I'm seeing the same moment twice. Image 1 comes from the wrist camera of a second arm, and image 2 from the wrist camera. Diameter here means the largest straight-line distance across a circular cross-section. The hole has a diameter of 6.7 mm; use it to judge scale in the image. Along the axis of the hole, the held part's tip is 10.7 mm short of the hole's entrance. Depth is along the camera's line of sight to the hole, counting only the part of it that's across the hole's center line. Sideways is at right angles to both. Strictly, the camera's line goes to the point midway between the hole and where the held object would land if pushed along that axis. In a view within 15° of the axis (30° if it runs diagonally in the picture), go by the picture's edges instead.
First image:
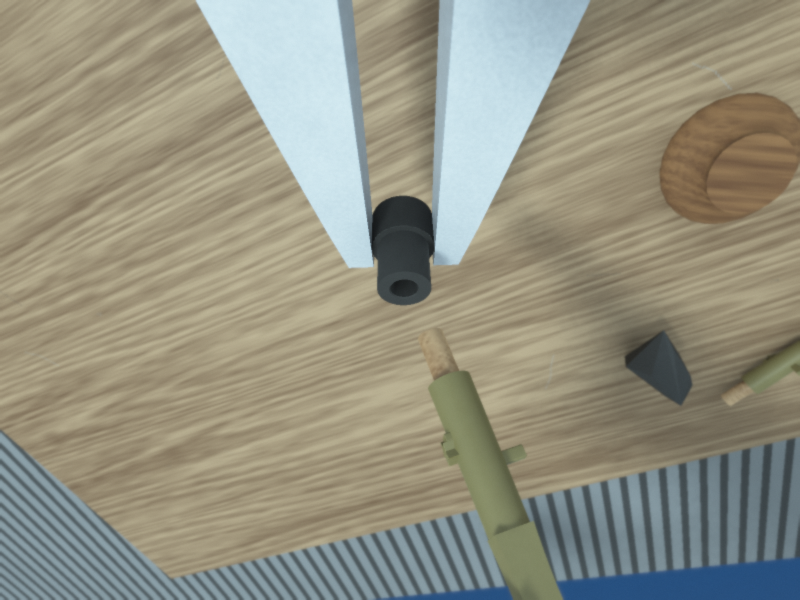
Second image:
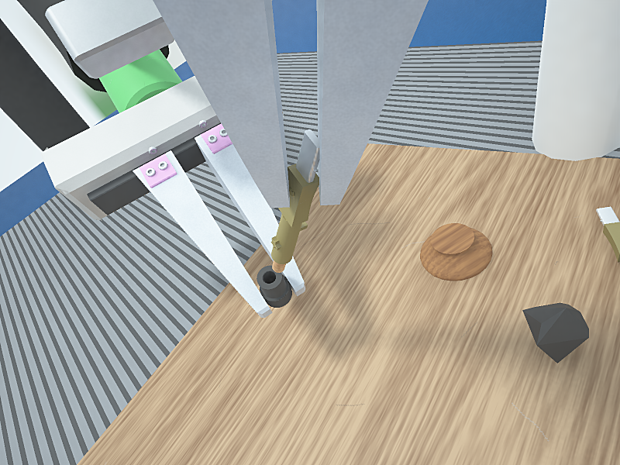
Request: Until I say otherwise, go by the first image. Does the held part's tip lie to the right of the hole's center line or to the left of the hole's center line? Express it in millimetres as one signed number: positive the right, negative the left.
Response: 5.5

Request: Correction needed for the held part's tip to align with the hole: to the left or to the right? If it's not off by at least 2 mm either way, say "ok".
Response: left

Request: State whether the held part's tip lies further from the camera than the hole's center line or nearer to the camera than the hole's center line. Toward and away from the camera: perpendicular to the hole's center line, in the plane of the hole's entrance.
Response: further

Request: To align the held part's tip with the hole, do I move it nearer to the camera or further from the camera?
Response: nearer

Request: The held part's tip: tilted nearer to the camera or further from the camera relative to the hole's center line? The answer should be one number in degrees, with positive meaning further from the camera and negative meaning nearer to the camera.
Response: -6.8

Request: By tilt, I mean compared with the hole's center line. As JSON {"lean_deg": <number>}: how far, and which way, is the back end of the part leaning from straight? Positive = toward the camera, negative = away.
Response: {"lean_deg": -6.8}

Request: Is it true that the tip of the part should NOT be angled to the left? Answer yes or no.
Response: yes

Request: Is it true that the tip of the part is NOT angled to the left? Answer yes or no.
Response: no

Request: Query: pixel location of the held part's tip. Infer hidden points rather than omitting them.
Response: (430, 334)

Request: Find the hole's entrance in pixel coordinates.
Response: (404, 289)

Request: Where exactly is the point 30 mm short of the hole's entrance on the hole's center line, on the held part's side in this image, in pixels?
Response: (407, 406)

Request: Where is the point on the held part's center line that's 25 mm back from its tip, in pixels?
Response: (471, 438)

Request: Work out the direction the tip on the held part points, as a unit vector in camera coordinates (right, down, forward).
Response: [-0.31, -0.81, 0.49]

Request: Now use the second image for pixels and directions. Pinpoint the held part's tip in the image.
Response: (278, 267)

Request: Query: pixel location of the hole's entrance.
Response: (269, 277)

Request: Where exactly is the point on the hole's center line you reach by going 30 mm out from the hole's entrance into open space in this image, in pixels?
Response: (255, 250)

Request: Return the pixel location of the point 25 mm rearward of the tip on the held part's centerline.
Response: (286, 239)

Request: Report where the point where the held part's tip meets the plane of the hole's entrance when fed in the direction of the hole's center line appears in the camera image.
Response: (282, 276)

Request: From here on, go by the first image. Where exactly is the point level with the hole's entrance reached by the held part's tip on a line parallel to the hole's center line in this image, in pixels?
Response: (427, 297)
